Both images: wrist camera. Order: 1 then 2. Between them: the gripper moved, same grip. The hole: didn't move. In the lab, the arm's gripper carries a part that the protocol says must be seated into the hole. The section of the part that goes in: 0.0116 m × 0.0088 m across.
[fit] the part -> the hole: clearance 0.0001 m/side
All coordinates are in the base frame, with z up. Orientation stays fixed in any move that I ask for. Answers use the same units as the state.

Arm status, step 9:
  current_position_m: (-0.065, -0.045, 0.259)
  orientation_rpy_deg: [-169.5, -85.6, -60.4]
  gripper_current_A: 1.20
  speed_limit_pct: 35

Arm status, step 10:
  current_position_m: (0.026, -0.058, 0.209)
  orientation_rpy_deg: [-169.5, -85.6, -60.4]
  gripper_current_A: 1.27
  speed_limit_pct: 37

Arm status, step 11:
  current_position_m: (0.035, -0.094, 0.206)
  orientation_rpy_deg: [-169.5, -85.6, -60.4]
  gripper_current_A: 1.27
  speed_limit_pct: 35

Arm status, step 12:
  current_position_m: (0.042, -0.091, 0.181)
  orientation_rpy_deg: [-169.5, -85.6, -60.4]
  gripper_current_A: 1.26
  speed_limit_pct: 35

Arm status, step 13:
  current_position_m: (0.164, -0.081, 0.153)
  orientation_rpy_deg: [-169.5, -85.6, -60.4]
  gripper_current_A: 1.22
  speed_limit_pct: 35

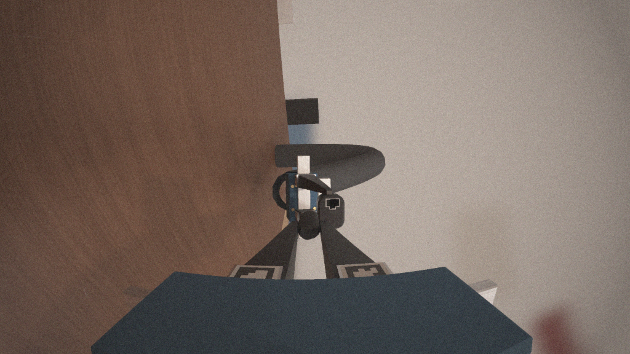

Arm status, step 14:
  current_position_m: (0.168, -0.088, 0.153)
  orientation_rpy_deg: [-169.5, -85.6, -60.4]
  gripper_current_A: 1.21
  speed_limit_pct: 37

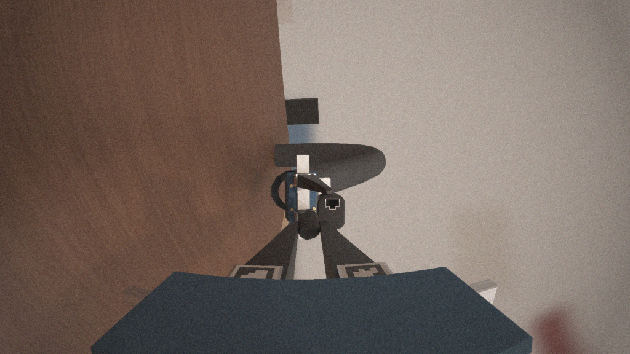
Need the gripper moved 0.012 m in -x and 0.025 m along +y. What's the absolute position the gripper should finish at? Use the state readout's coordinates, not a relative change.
(0.156, -0.063, 0.153)
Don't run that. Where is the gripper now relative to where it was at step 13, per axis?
(0.004, -0.007, 0.000)
